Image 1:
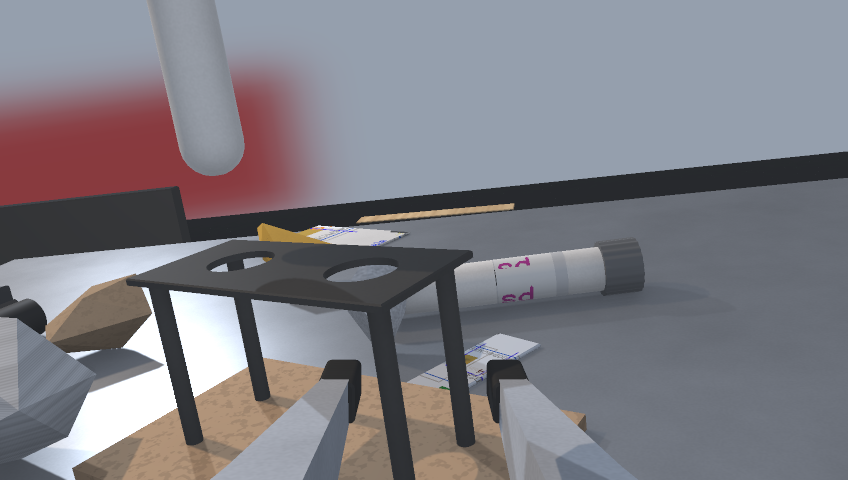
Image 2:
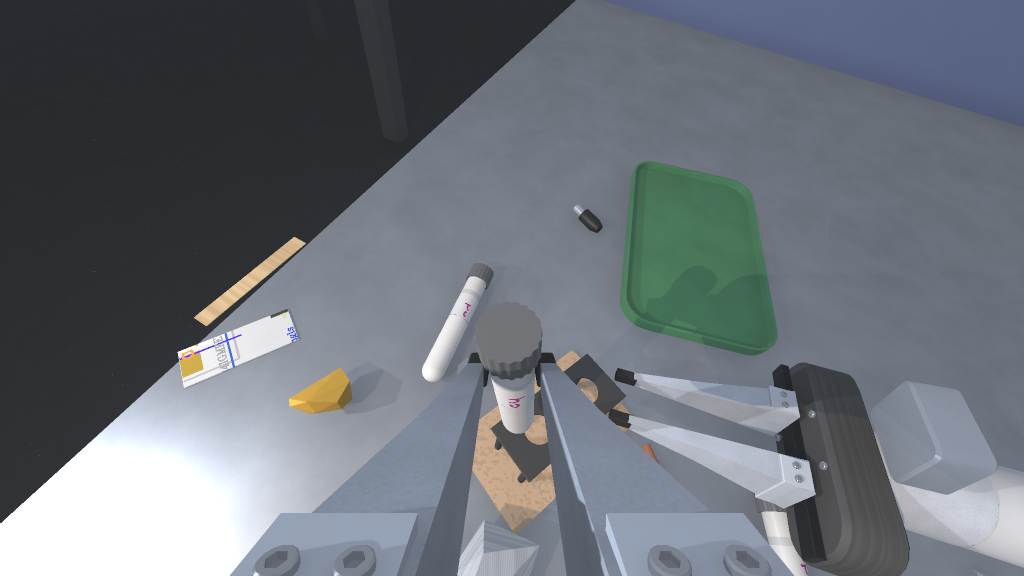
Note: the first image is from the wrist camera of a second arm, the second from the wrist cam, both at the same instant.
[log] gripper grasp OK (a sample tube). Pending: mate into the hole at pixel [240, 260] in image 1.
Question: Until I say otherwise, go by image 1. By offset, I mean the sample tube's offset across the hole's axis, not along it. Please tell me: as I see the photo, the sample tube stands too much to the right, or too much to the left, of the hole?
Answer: Too much to the left
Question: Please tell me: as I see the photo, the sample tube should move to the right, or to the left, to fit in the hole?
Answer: To the right
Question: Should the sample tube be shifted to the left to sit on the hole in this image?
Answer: No
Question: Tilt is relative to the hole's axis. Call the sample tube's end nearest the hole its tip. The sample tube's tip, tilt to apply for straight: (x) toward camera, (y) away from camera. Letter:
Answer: y
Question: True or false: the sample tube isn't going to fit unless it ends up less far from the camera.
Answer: True
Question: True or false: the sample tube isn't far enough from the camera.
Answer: False
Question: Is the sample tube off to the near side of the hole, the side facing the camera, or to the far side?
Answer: far
